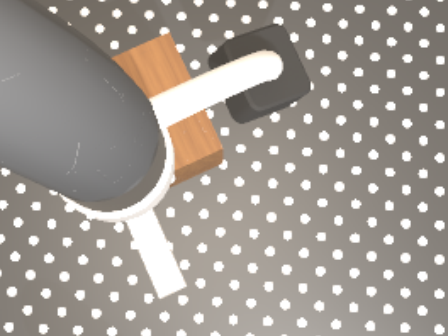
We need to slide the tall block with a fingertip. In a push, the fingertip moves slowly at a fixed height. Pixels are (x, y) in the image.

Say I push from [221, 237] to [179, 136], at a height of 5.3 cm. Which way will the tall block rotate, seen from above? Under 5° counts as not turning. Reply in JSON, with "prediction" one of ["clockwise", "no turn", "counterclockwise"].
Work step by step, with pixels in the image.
In the image, it goes mostly up.
The center of mass is at [168, 113]. Projected to the push's height, it's at [167, 109].
The push's line passes through the center of mass.
Pushing up, through the center of mass, slides it with almost no turn.
Answer: {"prediction": "no turn"}
